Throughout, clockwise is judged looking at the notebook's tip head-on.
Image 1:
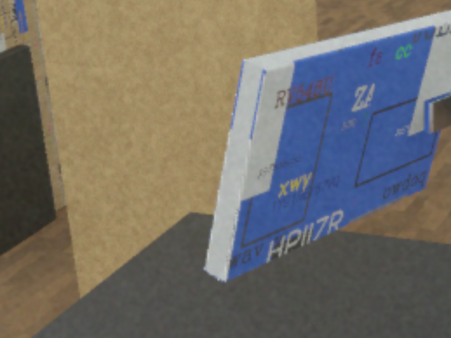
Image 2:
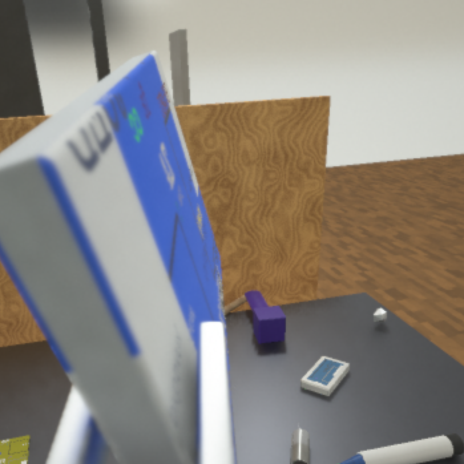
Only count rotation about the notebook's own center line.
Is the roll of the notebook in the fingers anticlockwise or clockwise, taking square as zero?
Clockwise

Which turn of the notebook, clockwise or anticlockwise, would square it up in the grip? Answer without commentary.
Anticlockwise

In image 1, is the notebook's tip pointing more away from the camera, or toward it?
Toward
